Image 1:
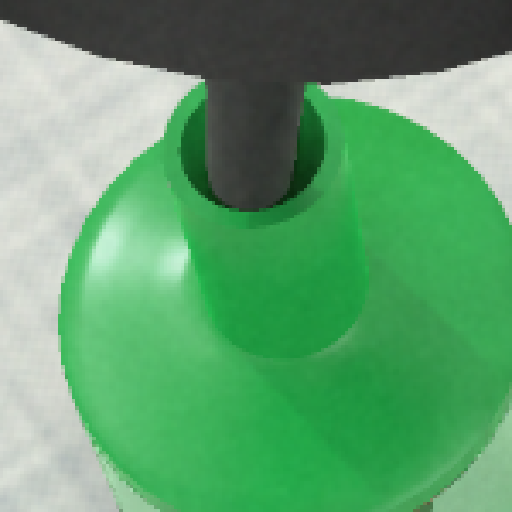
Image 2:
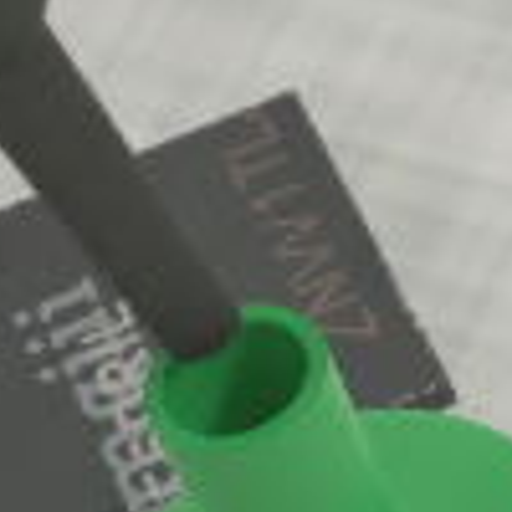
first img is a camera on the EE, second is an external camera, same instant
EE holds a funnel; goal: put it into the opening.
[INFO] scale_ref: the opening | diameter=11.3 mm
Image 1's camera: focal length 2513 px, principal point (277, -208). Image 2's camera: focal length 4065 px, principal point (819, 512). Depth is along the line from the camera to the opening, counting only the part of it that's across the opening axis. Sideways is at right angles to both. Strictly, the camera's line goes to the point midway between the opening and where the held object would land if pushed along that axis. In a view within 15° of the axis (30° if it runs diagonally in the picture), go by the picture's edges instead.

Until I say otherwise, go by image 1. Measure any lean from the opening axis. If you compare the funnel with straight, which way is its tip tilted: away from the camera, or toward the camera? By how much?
Away from the camera, 3 degrees
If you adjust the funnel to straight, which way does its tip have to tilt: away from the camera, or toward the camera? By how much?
Toward the camera, 3 degrees
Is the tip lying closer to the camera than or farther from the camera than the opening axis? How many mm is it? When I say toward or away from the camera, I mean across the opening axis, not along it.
3.6 mm closer
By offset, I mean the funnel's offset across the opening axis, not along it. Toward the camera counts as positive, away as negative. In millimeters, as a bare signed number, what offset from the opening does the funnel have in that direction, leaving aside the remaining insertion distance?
3.6
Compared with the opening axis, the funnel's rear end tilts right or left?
right
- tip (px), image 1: (249, 171)
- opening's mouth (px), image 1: (252, 144)
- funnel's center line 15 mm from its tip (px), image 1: (255, 75)
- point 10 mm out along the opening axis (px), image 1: (237, 79)
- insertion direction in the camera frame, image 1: [0.11, 0.59, 0.80]
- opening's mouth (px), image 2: (234, 377)
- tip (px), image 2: (201, 327)
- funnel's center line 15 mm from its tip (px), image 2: (109, 204)
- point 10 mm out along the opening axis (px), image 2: (193, 288)
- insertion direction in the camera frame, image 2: [0.18, 0.61, 0.77]
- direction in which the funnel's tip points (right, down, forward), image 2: [0.31, 0.54, 0.78]
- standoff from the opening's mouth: 2.5 mm
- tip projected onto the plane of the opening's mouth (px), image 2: (211, 349)
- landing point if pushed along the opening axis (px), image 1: (253, 187)
